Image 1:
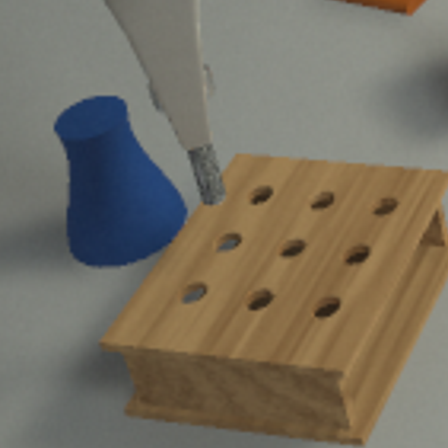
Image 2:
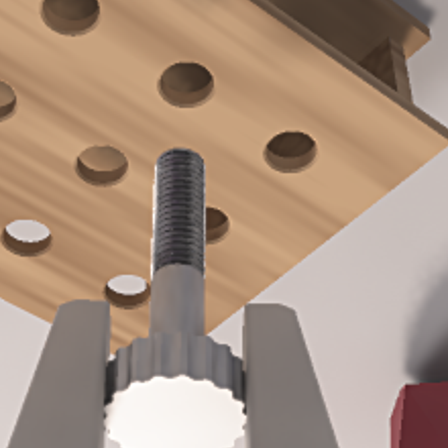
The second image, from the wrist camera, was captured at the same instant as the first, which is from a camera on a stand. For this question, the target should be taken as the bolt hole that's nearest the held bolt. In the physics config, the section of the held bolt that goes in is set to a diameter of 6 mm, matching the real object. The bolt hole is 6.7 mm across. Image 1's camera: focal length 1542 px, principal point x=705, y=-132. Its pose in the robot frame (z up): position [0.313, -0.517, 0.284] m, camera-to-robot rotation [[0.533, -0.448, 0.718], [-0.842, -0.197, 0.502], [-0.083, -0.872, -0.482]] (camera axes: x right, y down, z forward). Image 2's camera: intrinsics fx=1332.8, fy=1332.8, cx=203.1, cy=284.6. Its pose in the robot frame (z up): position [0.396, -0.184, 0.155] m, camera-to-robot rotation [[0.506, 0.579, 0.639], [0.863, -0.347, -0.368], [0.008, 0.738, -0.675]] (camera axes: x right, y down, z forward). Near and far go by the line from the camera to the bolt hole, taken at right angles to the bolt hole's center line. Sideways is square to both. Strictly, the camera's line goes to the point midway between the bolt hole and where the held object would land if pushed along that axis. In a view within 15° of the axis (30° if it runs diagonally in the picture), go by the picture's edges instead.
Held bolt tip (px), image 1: x=214, y=198
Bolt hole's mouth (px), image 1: x=227, y=241
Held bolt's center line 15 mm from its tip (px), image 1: x=200, y=150
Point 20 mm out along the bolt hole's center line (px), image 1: x=208, y=179
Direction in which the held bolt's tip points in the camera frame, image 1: [0.07, 0.87, 0.49]
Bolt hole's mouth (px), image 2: x=186, y=85
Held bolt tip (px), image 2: x=180, y=164
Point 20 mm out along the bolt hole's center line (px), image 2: x=186, y=196
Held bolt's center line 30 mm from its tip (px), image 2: x=176, y=365
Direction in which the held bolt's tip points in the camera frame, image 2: [0.00, -0.74, 0.67]
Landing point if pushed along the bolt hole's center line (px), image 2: x=180, y=85
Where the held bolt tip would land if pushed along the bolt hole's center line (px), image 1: x=228, y=243
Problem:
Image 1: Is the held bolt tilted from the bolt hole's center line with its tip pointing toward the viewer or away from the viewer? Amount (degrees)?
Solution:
Away, 1 degree
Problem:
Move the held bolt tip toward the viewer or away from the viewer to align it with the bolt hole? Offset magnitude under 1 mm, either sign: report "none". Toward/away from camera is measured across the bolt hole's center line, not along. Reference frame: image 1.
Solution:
none
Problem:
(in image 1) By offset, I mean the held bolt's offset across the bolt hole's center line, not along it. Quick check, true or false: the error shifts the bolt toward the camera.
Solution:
True
